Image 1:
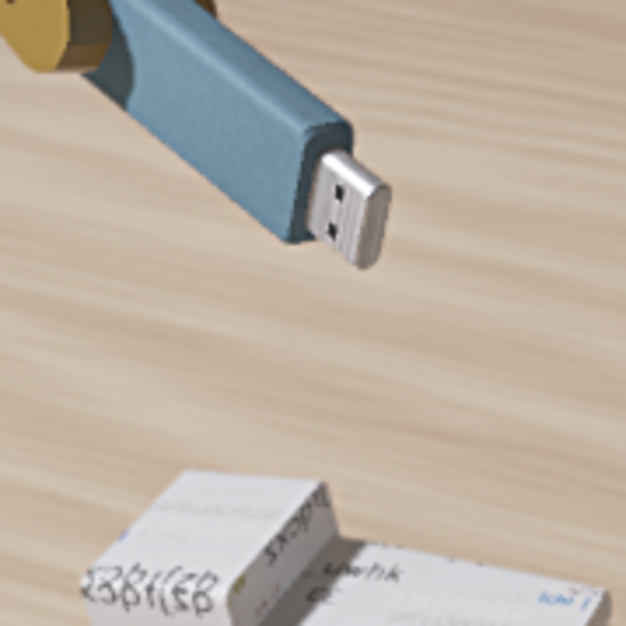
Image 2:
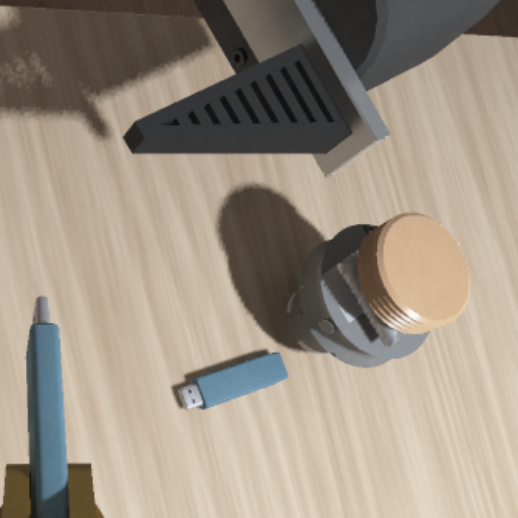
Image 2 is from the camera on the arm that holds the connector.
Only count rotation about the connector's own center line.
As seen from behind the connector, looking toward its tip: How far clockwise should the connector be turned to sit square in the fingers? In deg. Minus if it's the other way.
-6

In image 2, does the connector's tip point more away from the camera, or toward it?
Away

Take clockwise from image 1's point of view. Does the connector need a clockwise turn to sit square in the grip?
Yes

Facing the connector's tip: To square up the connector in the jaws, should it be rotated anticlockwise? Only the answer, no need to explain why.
No
